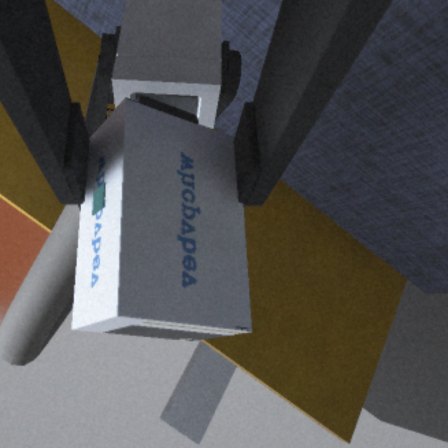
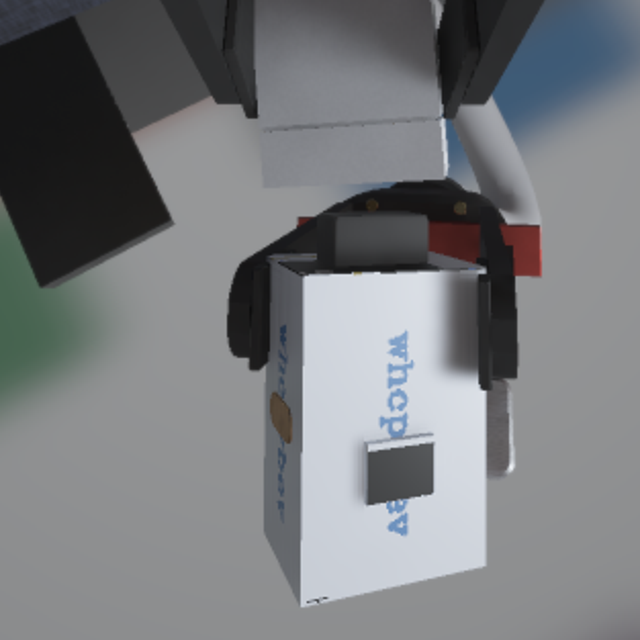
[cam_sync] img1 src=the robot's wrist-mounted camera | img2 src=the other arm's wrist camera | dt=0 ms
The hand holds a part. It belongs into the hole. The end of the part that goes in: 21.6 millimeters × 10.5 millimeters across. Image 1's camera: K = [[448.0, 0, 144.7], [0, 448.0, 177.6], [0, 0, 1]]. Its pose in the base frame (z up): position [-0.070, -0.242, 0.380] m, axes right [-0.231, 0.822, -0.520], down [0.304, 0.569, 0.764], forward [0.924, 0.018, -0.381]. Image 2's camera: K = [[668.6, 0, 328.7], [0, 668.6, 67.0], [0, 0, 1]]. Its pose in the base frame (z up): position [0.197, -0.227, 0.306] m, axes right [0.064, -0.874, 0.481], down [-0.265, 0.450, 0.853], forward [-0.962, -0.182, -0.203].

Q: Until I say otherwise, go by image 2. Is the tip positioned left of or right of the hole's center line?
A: right

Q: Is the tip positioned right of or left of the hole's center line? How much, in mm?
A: right, 1.7 mm

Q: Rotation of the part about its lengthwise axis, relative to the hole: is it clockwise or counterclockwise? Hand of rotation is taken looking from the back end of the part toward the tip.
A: clockwise

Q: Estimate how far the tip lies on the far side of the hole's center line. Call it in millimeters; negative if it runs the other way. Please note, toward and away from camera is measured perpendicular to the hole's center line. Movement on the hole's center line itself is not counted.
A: +6.7

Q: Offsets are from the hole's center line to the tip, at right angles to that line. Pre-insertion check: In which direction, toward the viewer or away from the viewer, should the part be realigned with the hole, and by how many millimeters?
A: Toward the viewer, 6.7 mm

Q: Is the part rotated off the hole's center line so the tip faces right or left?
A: right

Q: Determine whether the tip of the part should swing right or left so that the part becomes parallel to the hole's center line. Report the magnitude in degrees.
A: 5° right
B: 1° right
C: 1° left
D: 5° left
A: D

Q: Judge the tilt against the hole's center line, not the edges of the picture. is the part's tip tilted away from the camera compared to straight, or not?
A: yes

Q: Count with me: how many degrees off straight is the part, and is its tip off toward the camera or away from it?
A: 5 degrees, away from the camera.

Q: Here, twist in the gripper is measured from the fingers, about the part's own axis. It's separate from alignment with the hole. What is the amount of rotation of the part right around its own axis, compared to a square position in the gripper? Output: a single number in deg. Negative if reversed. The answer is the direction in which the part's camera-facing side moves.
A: +32

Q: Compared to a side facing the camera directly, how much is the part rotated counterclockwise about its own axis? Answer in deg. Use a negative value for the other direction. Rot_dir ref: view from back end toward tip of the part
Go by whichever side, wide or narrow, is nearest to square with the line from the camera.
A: -24

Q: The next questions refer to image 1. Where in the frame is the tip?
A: (161, 113)

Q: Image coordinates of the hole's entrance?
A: (165, 106)

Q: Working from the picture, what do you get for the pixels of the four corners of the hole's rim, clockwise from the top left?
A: (131, 93), (199, 97), (197, 119), (133, 115)

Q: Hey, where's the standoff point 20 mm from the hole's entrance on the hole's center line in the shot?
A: (160, 155)

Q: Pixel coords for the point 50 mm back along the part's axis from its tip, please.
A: (160, 270)

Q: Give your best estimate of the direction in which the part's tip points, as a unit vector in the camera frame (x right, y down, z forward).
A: [0.02, -0.89, 0.45]

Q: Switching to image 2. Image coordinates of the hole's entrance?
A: (361, 176)

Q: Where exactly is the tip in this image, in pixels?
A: (372, 213)

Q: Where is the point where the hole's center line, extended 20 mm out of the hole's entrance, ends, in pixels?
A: (368, 276)

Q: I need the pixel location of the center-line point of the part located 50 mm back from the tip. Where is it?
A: (370, 465)

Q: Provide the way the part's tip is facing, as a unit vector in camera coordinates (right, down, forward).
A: [0.02, -0.99, 0.13]

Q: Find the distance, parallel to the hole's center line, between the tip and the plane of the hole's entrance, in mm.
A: 8.7 mm

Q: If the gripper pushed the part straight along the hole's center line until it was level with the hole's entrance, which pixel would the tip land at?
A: (369, 172)

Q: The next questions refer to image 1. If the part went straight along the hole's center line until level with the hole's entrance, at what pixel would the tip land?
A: (163, 92)

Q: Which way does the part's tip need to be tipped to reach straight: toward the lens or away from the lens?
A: Away from the lens, by 5°.

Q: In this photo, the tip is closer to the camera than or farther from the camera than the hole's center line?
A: closer

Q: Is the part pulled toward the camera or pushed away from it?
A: pulled
